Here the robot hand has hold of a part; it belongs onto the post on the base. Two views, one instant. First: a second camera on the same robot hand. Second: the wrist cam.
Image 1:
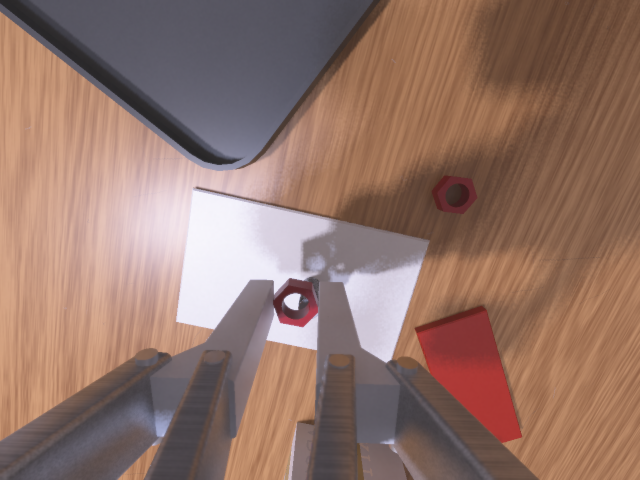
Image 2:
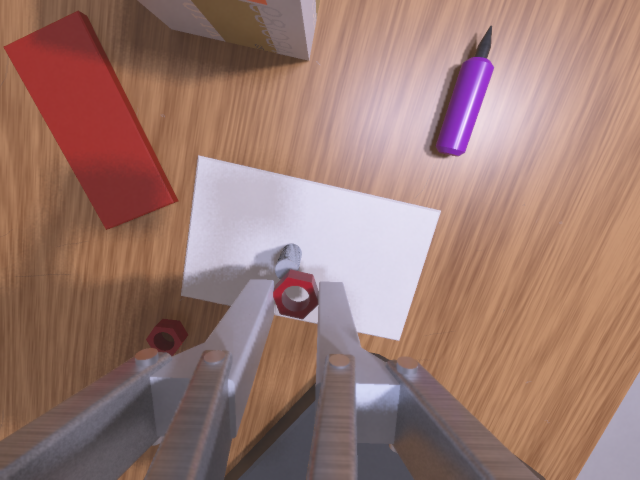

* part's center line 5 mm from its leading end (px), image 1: [296, 302]
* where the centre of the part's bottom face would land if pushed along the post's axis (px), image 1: [297, 294]

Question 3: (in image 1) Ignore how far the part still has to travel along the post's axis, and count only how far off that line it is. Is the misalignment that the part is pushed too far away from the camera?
No

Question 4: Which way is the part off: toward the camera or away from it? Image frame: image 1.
Toward the camera, 6.1 mm.
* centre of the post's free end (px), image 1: [309, 309]
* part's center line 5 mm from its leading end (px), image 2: [296, 294]
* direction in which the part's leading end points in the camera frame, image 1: [-0.03, -0.23, 0.97]
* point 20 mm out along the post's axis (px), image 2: [279, 290]
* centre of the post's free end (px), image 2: [286, 270]
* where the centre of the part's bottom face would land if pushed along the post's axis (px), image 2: [298, 286]
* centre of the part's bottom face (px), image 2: [297, 289]
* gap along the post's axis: 3.4 mm

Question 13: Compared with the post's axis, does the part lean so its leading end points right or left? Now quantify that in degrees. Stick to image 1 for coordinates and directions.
2° left
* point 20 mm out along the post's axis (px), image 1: [307, 334]
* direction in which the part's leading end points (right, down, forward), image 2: [0.05, -0.27, 0.96]
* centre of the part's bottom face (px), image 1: [296, 297]

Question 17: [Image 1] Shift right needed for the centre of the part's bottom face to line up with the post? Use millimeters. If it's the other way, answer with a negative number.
5.9
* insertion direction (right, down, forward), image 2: [0.01, -0.25, 0.97]
